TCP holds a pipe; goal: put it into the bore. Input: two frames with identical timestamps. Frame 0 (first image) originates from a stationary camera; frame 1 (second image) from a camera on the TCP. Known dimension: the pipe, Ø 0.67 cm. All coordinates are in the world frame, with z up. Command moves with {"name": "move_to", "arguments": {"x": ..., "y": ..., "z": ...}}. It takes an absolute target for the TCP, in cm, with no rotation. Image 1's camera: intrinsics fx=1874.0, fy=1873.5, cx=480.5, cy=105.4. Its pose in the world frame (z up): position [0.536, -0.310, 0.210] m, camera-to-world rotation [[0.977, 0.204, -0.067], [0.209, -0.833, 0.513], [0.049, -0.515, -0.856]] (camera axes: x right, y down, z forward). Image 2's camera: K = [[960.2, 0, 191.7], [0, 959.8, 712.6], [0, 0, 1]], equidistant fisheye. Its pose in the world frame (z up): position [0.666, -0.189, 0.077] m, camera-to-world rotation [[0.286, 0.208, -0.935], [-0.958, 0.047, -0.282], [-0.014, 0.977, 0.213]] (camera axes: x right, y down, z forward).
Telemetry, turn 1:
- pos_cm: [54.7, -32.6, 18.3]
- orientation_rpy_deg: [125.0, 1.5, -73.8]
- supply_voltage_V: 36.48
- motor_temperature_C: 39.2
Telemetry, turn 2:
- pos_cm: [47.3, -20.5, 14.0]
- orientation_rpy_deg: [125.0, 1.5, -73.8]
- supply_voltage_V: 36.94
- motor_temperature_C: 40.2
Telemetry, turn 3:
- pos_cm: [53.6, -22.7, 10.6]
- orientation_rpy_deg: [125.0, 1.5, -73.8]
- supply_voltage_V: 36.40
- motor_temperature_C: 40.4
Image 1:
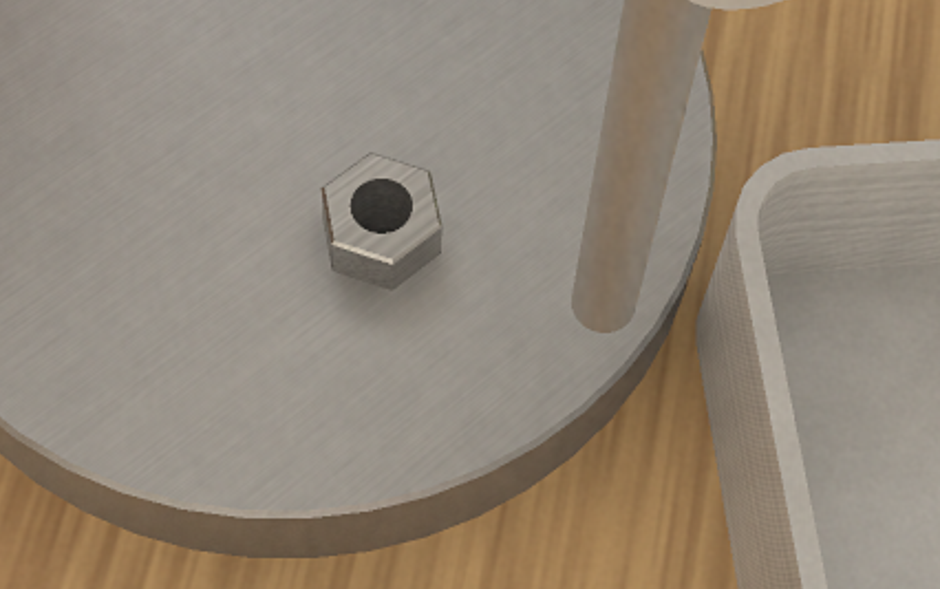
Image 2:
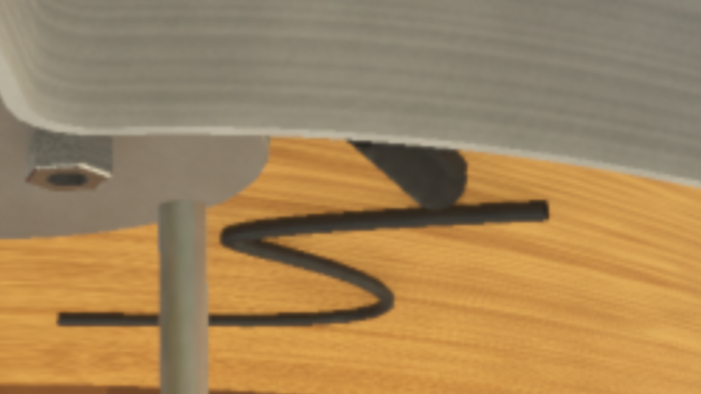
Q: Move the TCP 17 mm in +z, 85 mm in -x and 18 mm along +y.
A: {"name": "move_to", "arguments": {"x": 45.1, "y": -20.9, "z": 12.3}}
